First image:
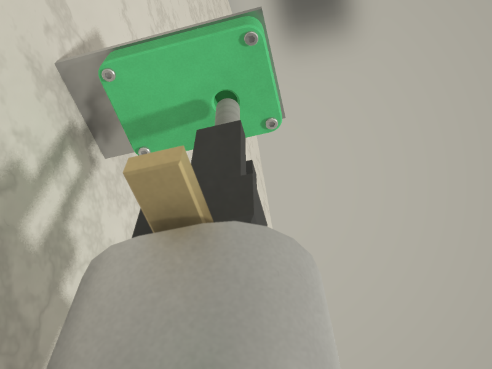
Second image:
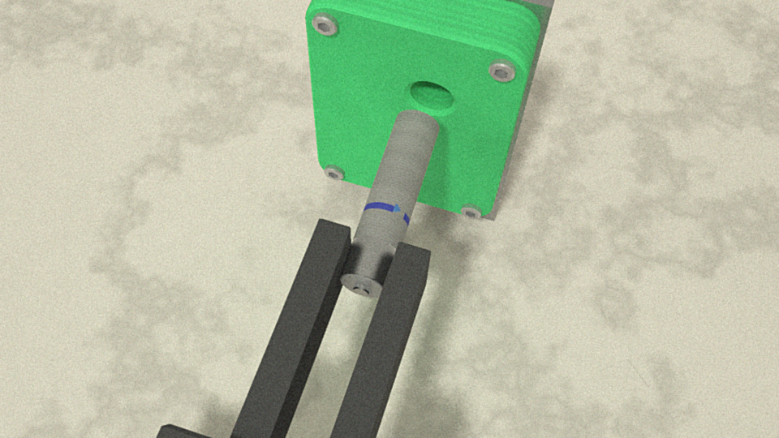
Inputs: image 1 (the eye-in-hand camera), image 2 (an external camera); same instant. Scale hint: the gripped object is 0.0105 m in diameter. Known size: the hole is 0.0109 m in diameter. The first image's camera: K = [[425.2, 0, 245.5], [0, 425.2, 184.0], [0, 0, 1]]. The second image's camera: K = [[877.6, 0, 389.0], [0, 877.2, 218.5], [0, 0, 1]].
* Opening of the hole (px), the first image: x=225, y=102
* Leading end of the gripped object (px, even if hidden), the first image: x=227, y=108
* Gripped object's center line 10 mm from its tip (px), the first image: x=227, y=119
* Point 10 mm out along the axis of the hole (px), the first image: x=225, y=112
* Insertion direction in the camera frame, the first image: [-0.01, -0.59, 0.81]
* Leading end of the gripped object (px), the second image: x=418, y=122
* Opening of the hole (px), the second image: x=430, y=99
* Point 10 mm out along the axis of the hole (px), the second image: x=418, y=131
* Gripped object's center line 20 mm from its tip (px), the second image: x=394, y=193
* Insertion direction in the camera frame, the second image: [0.30, -0.84, 0.46]
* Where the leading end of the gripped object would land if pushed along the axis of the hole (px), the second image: x=428, y=94
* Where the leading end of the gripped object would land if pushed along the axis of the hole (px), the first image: x=228, y=100
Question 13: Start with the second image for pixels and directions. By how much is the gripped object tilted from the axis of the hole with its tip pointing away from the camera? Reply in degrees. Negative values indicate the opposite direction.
0
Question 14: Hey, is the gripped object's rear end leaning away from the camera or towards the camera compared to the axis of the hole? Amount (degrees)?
0 deg
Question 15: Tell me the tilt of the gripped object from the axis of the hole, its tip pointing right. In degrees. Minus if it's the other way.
-1
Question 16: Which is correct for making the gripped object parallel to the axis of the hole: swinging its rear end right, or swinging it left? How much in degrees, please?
1 deg left
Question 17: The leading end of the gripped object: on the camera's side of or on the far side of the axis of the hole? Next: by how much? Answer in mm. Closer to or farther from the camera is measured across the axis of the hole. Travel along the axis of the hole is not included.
1 mm to the camera's side
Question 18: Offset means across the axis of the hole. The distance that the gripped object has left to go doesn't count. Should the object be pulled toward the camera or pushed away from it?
pushed
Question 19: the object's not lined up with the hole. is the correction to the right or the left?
to the right
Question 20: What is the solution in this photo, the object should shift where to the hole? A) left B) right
B
